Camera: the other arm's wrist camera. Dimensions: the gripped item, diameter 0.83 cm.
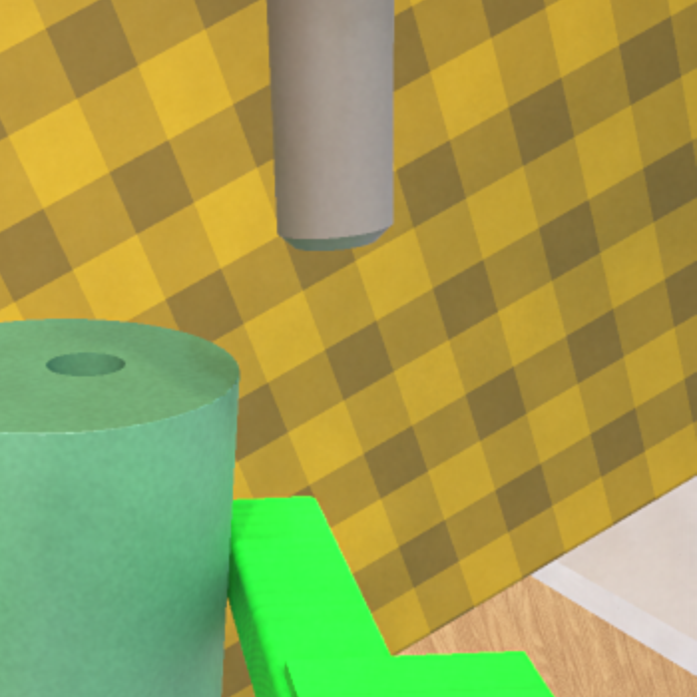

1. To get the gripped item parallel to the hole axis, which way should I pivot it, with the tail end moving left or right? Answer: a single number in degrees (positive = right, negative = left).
7
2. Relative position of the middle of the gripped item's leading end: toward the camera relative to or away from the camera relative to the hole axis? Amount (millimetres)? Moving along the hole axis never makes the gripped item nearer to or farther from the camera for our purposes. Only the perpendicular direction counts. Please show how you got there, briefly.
Leading end at (334, 242), hole at (85, 364)
Gap along the axis ≈ 17.0 mm
Pushed straight in, it lands at (314, 451)
Its miss has a component of 80.1 px toward the camera
Scale that way ≈ 3.53 px/mm
Offset = 80.1 / 3.53 = 22.7 mm
Final answer: 22.7 mm toward
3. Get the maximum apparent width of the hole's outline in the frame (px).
79
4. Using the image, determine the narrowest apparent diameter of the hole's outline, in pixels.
24
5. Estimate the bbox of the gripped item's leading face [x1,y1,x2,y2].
[292, 233, 377, 251]
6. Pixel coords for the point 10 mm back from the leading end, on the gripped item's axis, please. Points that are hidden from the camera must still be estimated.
(331, 100)
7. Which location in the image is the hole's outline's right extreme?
(125, 364)
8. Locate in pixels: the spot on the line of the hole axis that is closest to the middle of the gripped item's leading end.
(83, 202)
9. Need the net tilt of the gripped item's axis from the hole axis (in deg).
7
